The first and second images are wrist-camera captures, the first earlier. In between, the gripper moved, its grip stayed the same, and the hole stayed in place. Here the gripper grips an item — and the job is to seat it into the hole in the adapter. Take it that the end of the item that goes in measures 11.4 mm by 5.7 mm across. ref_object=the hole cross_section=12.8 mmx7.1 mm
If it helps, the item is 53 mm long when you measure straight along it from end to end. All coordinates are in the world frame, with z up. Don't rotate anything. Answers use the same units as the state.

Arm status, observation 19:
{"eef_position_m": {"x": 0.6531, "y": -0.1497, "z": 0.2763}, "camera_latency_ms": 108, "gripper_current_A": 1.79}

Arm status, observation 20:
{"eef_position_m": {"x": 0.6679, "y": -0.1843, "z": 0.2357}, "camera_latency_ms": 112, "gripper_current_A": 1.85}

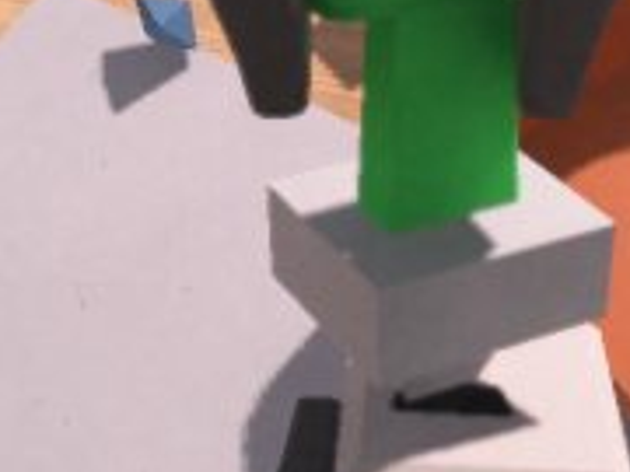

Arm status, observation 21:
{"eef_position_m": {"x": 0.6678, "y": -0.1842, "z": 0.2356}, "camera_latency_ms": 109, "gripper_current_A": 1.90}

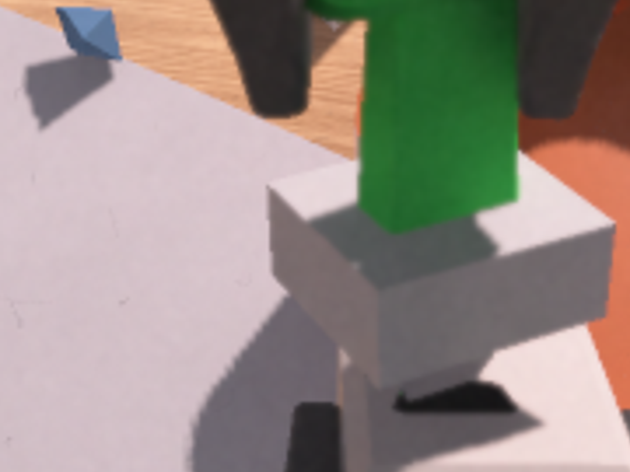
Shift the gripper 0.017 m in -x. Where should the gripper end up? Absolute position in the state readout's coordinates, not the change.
{"x": 0.6508, "y": -0.1842, "z": 0.2356}

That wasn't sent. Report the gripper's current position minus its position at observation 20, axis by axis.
{"x": -0.0001, "y": 0.0001, "z": -0.0001}
